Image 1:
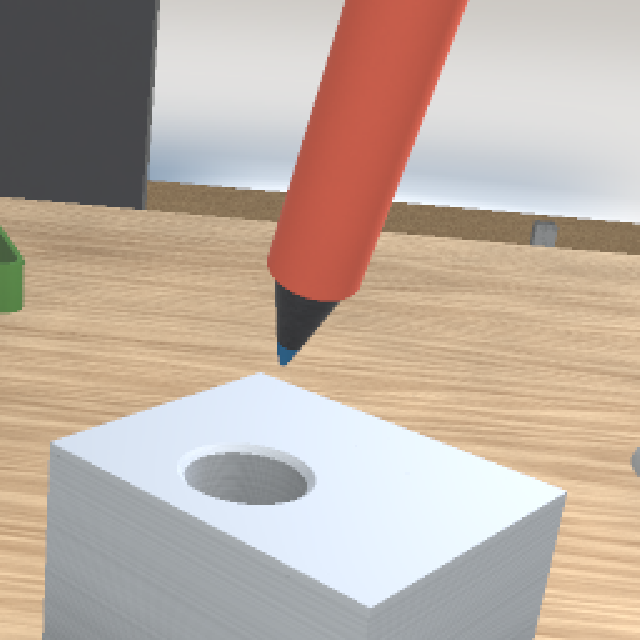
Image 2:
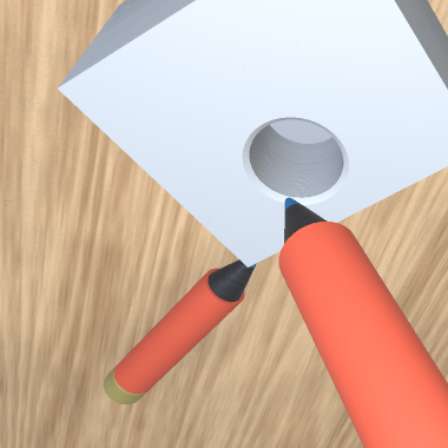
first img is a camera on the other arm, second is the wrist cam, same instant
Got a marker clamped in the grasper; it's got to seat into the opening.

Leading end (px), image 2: [288, 200]
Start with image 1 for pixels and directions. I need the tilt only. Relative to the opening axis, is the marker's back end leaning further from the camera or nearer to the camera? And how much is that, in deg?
Nearer, 19.6 degrees
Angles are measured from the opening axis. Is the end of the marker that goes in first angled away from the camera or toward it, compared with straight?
away
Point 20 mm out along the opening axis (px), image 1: [257, 375]
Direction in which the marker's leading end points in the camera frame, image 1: [-0.15, 0.71, 0.68]
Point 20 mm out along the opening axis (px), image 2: [289, 210]
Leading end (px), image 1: [282, 363]
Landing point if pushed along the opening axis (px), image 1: [270, 472]
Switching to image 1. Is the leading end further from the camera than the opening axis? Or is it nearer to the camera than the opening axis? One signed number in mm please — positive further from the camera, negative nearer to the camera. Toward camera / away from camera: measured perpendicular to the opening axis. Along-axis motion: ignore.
+1.2
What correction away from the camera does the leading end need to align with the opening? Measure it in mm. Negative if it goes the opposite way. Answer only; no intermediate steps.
-1.2
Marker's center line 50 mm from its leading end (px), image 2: [369, 347]
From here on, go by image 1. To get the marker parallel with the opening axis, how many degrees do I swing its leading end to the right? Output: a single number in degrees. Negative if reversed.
+9.1
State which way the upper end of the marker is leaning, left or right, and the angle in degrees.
Right, 9.1 degrees
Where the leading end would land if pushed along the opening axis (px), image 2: [296, 148]
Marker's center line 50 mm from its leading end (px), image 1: [363, 125]
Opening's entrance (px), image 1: [246, 472]
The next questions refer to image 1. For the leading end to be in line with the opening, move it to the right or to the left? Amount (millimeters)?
Left, 4.5 mm
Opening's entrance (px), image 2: [296, 163]
